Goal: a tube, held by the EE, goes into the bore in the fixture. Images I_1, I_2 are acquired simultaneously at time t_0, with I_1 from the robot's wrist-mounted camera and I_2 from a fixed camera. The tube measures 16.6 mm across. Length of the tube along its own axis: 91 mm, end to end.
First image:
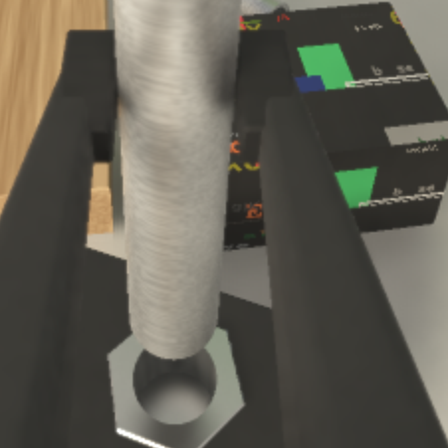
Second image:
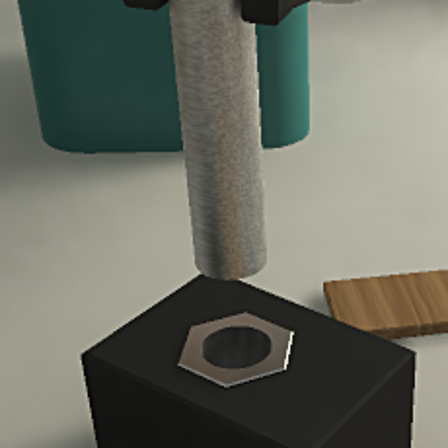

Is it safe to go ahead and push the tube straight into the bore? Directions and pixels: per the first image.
Yes. It's lined up and straight, so guide it straight in.
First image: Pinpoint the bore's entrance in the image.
[174, 377]
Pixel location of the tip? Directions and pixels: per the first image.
[173, 313]
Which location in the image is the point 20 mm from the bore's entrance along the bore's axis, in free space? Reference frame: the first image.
[174, 328]
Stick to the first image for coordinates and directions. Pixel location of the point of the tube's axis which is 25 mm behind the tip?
[174, 236]
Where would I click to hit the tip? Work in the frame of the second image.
[231, 260]
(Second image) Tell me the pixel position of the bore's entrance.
[236, 346]
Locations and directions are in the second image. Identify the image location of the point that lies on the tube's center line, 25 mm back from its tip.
[224, 164]
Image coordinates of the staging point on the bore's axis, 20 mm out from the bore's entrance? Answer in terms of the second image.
[231, 279]
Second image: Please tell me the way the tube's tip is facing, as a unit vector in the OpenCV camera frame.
[-0.06, 0.82, 0.56]
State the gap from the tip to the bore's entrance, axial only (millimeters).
25.6 mm
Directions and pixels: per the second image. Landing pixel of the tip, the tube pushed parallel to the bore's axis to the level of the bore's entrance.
[237, 347]
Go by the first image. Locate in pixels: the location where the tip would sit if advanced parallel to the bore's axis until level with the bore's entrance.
[173, 377]
